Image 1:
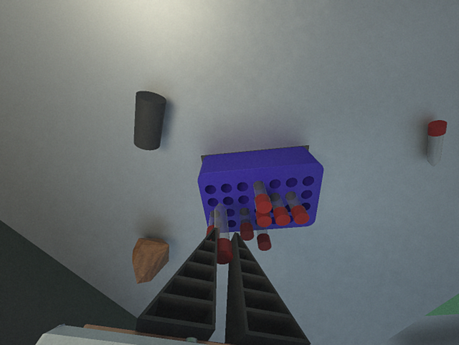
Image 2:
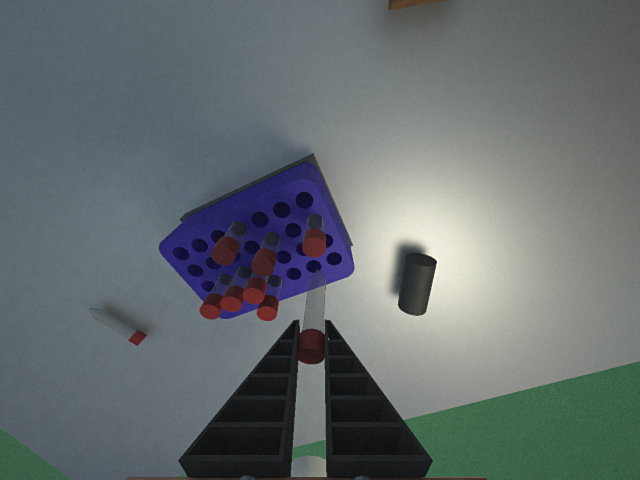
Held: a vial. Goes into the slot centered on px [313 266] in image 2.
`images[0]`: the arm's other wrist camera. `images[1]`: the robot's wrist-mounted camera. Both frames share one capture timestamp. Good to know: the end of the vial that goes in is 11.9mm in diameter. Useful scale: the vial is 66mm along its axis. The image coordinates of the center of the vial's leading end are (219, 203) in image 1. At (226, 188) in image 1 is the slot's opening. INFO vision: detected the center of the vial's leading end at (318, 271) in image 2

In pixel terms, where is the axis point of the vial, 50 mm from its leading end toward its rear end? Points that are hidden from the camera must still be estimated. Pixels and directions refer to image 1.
(222, 240)

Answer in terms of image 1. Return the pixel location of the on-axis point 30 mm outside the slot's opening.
(226, 205)

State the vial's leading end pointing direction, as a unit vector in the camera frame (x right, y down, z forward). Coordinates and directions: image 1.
[-0.08, -0.43, 0.90]

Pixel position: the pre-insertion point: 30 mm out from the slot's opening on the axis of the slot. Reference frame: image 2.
(312, 291)

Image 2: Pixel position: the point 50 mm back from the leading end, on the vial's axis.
(312, 330)

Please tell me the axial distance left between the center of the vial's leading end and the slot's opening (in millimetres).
18.2 mm

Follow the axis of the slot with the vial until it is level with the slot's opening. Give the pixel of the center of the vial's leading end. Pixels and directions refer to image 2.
(318, 257)

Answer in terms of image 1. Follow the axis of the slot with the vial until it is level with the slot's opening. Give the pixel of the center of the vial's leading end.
(220, 193)

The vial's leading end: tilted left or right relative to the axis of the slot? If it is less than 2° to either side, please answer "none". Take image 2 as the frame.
Right

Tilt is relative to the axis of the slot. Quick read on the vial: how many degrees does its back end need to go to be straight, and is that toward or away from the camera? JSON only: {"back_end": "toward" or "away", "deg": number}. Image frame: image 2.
{"back_end": "toward", "deg": 5}

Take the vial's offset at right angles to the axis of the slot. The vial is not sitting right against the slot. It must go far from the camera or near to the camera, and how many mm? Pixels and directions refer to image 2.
Far from the camera, by 9.0 mm.

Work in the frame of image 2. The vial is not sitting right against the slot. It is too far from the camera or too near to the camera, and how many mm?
Too near to the camera, by 9.0 mm.
